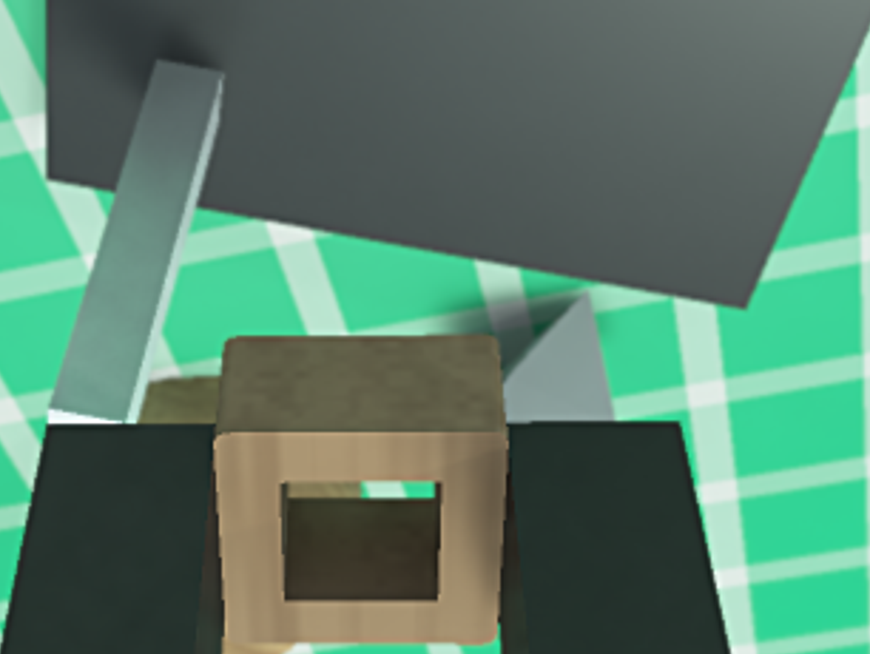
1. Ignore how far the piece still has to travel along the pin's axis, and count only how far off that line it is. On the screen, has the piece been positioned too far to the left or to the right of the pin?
It has been positioned too far to the right.
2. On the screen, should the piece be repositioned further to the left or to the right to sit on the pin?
It should be repositioned further to the left.
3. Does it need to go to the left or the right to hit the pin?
left
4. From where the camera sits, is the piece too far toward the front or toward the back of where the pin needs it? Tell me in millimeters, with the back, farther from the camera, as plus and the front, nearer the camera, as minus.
-22.6 mm
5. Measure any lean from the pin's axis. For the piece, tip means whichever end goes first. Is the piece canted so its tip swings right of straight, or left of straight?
Left
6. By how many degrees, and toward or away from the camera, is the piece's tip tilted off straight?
13.7 degrees, away from the camera.
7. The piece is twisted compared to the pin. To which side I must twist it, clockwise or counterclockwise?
Clockwise
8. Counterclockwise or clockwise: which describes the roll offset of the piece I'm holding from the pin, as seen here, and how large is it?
Counterclockwise, 8.6°.
